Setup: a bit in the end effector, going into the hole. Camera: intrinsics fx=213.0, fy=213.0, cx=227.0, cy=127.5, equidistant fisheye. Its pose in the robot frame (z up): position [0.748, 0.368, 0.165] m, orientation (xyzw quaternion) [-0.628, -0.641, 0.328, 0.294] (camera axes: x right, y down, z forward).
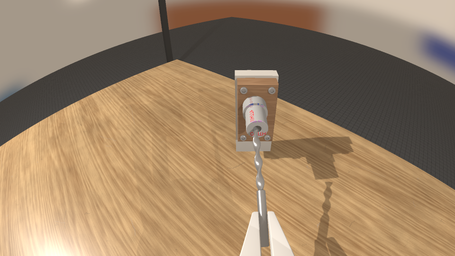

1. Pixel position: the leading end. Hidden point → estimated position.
[255, 131]
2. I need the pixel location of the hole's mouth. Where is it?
[257, 129]
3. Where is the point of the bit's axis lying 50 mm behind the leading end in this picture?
[261, 199]
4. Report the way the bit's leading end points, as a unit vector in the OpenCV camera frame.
[-0.02, -0.84, 0.54]
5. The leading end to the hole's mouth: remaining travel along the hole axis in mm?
4 mm
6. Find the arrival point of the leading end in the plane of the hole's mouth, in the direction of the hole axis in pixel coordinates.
[255, 127]
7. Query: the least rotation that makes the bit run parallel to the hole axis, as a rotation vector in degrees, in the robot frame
[0, -20, -2]
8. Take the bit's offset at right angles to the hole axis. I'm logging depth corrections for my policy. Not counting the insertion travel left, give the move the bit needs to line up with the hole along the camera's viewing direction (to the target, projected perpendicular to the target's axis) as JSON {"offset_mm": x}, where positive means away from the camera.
{"offset_mm": 2}
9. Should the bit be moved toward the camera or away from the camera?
away from the camera
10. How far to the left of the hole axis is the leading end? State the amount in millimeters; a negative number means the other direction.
1
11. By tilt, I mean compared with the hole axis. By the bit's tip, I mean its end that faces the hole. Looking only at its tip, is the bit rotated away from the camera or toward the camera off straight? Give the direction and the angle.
Toward the camera, 20°
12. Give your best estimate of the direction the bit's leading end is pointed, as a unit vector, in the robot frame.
[-0.94, -0.04, 0.34]
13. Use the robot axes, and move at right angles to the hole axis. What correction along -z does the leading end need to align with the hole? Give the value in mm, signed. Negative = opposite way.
2
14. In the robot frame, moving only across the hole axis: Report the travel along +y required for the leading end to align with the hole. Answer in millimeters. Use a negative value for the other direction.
2
